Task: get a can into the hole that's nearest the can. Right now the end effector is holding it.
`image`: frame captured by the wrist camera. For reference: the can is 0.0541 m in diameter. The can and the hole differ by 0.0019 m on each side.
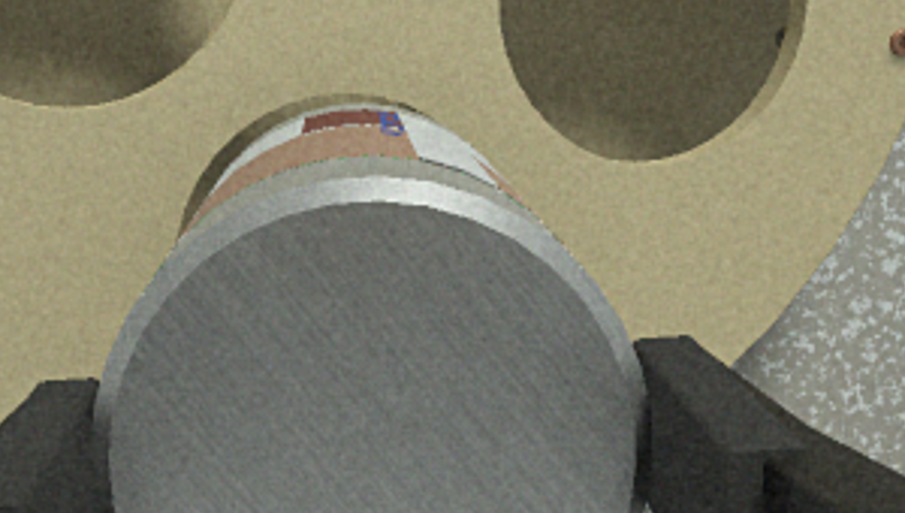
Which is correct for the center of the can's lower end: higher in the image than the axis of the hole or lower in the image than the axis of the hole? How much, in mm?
1.0 mm higher
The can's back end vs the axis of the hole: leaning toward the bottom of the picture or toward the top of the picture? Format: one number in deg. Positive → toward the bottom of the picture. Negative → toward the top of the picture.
1
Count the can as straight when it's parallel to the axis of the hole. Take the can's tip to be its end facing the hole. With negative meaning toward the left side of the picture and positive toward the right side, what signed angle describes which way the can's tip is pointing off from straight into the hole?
+12°
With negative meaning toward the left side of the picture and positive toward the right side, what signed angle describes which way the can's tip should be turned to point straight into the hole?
-12°
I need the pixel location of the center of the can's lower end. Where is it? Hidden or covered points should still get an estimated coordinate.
(360, 270)
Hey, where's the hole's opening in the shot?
(345, 264)
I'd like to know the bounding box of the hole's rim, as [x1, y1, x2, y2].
[175, 93, 506, 427]
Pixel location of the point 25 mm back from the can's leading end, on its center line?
(362, 299)
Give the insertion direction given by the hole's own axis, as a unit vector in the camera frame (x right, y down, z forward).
[-0.25, -0.20, 0.95]
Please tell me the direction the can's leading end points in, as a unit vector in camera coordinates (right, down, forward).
[-0.05, -0.21, 0.98]
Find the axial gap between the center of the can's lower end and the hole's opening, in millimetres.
12.2
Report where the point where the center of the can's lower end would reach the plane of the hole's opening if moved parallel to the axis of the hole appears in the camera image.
(345, 258)
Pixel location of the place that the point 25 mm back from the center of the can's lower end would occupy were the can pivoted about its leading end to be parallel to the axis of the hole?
(397, 297)
